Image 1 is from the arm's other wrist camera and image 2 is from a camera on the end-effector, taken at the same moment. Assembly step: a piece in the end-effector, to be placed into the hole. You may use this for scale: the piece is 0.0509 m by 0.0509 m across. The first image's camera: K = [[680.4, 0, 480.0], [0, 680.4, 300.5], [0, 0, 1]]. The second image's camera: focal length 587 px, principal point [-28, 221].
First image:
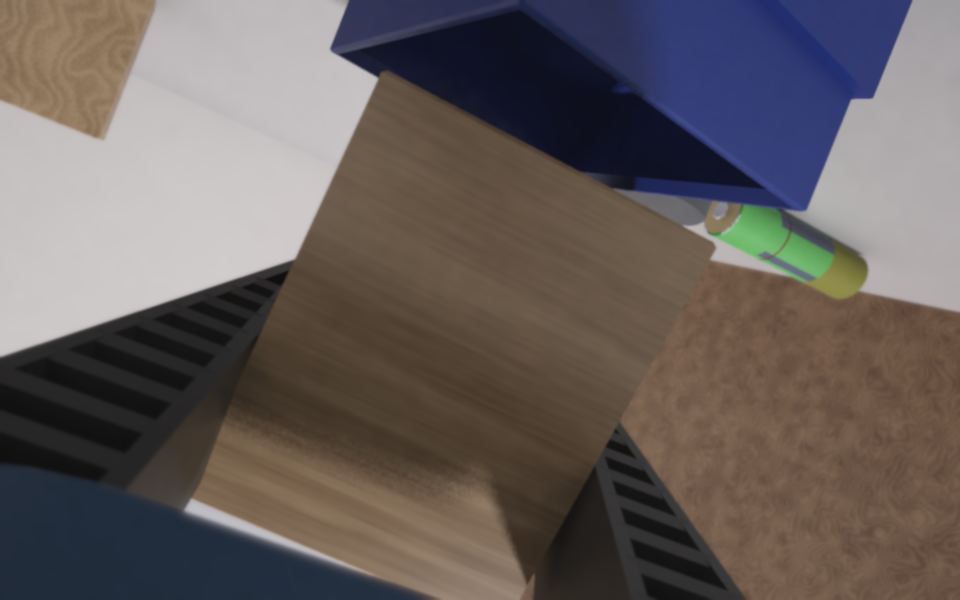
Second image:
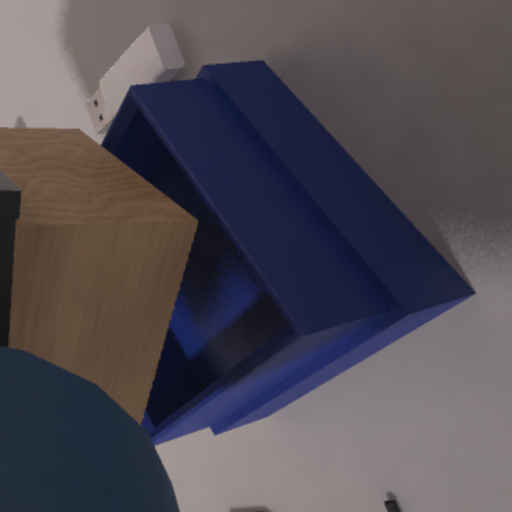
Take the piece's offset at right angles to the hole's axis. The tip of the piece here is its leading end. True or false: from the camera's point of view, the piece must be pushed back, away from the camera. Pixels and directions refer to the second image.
False

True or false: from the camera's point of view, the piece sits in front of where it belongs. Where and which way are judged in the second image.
False

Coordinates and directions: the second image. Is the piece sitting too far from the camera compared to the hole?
Yes

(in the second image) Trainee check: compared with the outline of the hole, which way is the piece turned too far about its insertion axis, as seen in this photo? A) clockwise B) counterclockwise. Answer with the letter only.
B

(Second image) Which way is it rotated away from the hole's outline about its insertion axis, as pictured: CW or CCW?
CCW

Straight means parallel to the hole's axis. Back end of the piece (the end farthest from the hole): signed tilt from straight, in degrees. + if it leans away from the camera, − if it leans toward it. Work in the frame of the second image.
4°

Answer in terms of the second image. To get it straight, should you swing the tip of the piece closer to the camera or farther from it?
farther

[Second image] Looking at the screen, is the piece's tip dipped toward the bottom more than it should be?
Yes

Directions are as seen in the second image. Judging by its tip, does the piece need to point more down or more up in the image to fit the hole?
up

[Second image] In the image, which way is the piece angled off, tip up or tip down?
Tip down

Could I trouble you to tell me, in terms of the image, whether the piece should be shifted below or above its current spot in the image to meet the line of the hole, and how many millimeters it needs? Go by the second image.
Below, 3 mm

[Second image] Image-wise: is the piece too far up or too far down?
Too far up
